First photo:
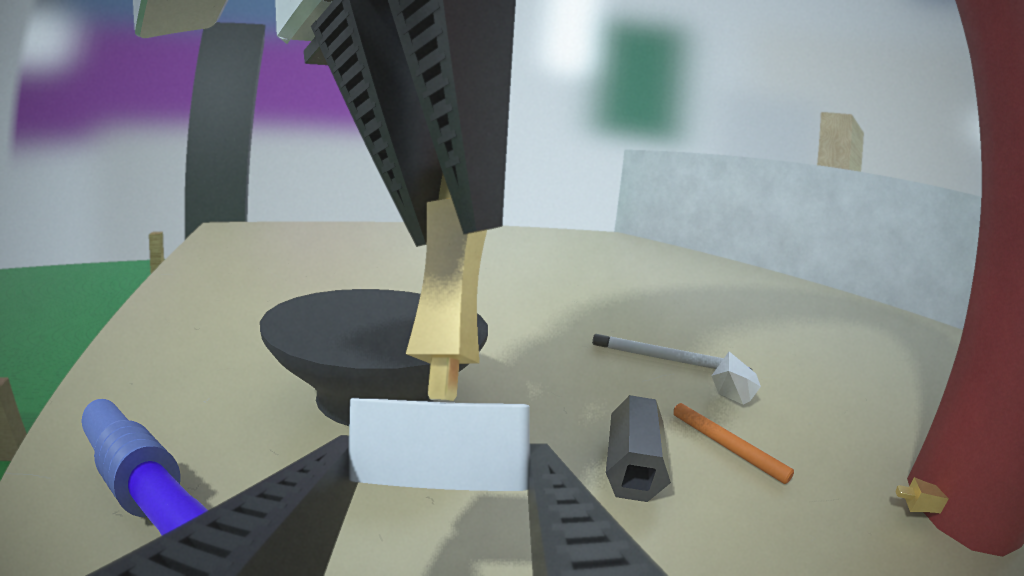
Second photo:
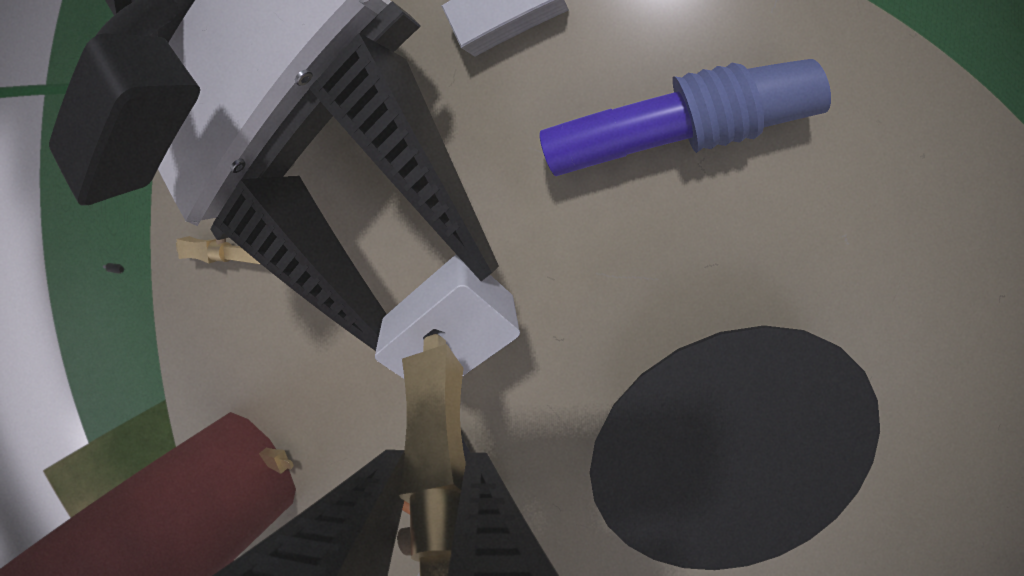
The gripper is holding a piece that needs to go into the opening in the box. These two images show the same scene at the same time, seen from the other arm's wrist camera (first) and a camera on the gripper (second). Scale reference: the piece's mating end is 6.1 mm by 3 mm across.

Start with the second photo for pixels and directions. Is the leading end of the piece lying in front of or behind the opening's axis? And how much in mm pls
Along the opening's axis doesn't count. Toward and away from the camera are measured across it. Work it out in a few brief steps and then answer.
The second photo: leading end at x=433, y=338, opening at x=432, y=336
The first photo: leading end at x=439, y=399, opening at x=439, y=403
Let g be the gap along the axis, d the offset away from the second photo's camera, and s the offset to the right in the second photo
s ≈ 0.1 mm
In the second photo it looks 0.5 mm out along the axis: 0.65 g + 0.76 d = 0.5
In the first photo it looks 0.7 mm out along the axis: 1.0 g + 0.01 d + 0.01 s = 0.7
Solving: g = 0.7 mm, d = 0.1 mm
Answer: 0.1 mm behind
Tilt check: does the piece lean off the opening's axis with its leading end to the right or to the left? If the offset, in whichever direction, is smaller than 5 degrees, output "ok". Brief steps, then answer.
Leading end at x=433, y=338
50 mm back along its center line: x=438, y=532
If it were straight, that would be at x=426, y=523
The difference has a component of 11.8 px to the right
At about 5.59 px/mm, that's 11.8 / 5.59 = 2.1 mm
Its tail end leans asin(2.1 / 50) = 2° that way, so its leading end points to the left
Answer: ok
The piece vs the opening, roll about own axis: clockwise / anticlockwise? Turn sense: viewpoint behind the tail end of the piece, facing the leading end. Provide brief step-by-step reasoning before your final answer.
Across its leading end, its midline runs from x=424, y=341 to x=441, y=335
Matched to the opening, that would run from x=426, y=343 to x=439, y=333
So it's rolled about 21° clockwise
Answer: Clockwise
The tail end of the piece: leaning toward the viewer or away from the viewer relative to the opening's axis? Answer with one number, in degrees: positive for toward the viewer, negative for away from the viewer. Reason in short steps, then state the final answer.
If it were straight, the piece would be seen about 41° from end-on
It's seen about 46° from end-on
Its tail end leans 46 - 41 = 5° away from the viewer, so its leading end points toward the viewer
Answer: -5
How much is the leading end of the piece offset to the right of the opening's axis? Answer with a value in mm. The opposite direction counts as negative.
0.1
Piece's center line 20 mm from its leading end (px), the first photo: x=448, y=304
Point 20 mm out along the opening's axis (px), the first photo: x=442, y=304
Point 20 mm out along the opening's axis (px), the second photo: x=429, y=395
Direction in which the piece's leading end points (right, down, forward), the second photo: [-0.13, -0.64, 0.76]
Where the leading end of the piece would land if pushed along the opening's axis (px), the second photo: x=433, y=336
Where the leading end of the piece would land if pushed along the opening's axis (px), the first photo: x=439, y=403
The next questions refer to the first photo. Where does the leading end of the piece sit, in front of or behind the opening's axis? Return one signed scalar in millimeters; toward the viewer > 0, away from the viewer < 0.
-0.1
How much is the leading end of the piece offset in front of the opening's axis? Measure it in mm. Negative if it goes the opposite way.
-0.1
